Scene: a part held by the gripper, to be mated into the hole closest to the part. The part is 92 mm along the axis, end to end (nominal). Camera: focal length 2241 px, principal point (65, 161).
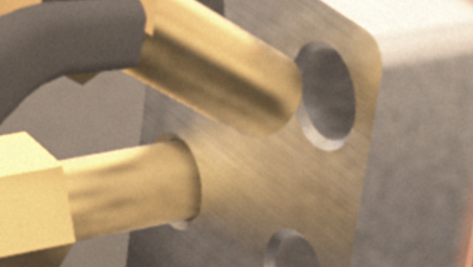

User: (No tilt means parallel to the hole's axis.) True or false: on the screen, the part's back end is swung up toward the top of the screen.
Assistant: True

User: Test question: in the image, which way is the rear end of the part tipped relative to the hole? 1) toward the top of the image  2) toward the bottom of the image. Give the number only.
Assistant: 1

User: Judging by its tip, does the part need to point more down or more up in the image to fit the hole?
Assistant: up

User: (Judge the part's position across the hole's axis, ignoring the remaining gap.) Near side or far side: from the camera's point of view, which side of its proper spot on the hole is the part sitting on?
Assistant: Far side

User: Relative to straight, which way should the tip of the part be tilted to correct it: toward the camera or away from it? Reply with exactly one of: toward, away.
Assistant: toward

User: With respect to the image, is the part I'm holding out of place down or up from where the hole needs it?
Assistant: up

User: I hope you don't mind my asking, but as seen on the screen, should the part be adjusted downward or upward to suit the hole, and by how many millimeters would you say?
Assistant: Downward, 1.6 mm

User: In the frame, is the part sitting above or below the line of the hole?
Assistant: Above
